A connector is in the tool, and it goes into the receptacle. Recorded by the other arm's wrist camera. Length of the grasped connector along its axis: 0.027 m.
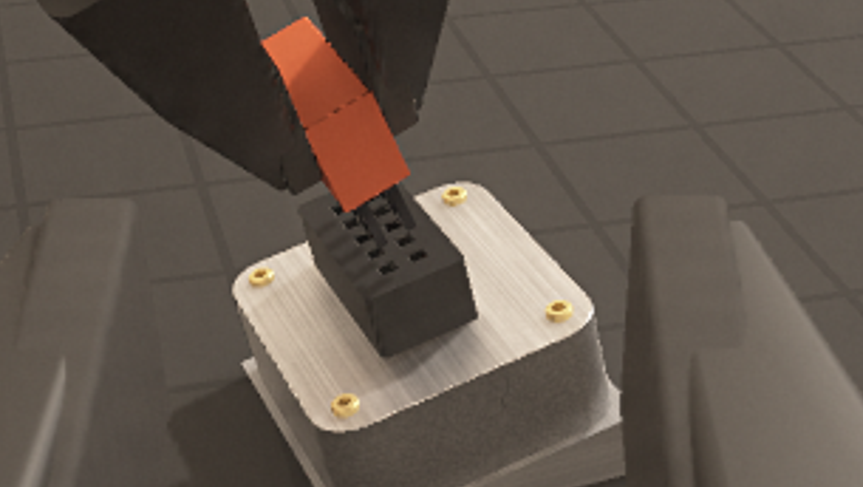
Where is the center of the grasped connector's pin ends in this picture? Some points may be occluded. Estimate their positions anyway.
(371,202)
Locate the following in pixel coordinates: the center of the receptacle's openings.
(377,231)
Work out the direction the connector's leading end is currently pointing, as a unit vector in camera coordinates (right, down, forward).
[0.35, 0.71, 0.61]
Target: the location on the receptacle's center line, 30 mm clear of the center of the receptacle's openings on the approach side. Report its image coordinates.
(333,68)
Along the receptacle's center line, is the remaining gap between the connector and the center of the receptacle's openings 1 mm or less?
no
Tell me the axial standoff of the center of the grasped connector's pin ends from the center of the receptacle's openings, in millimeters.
5.5 mm
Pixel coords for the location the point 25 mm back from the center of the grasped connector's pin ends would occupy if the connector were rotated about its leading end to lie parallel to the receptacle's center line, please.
(333,65)
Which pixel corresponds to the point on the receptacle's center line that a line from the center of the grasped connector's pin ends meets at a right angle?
(369,202)
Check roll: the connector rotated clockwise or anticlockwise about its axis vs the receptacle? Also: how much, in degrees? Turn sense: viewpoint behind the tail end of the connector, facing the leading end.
0 degrees
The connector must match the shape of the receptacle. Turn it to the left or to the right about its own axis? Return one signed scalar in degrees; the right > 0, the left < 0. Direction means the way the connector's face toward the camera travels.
0
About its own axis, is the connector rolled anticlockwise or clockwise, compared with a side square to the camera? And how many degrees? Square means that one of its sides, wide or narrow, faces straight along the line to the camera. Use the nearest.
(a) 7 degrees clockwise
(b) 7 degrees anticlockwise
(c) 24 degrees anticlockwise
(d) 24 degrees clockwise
b
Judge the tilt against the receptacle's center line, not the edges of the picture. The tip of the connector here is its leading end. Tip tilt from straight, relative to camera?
6° away from the camera.
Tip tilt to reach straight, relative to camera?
6° toward the camera.
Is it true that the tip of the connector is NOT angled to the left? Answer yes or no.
yes
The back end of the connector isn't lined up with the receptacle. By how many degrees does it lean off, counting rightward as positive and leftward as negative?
-9°
